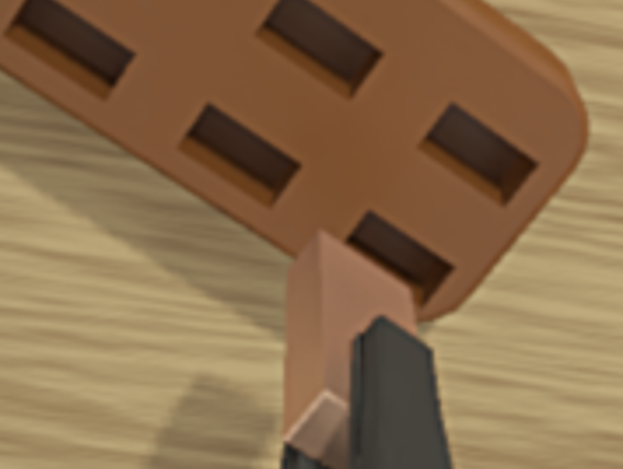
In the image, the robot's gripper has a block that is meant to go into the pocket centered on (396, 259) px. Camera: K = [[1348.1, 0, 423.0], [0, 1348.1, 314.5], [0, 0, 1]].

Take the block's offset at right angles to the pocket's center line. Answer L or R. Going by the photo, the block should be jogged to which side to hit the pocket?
R

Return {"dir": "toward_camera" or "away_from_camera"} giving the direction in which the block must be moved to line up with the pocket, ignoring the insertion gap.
{"dir": "away_from_camera"}
